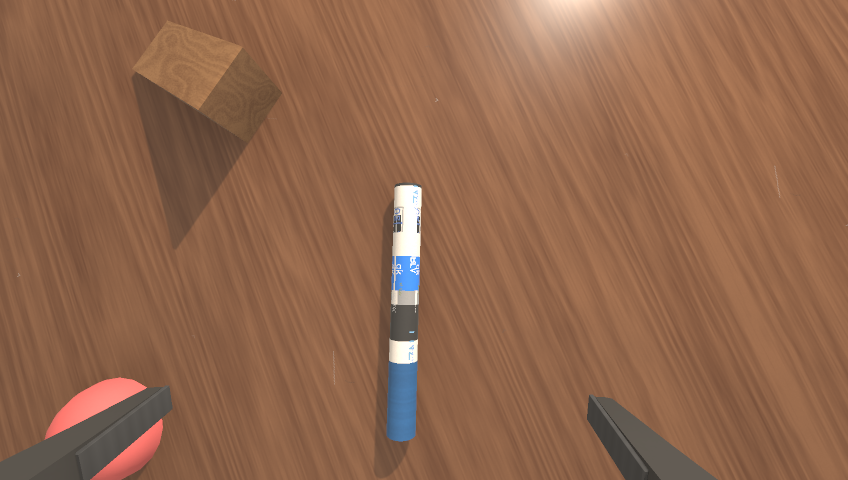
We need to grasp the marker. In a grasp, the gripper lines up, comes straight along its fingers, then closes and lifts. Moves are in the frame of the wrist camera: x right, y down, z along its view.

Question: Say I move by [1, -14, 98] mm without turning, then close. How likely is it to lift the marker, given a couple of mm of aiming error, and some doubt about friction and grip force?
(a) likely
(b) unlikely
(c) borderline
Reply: b

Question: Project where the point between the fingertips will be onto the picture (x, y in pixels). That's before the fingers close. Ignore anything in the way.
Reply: [403, 288]

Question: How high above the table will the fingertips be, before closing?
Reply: 16 mm

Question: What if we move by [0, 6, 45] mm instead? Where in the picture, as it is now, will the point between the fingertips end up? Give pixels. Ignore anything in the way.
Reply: [392, 360]

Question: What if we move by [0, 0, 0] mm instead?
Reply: [374, 400]

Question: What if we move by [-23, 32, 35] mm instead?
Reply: [325, 443]

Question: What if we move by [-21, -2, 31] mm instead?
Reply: [327, 352]

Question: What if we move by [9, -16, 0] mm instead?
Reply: [410, 340]

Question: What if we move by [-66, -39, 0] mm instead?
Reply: [117, 247]
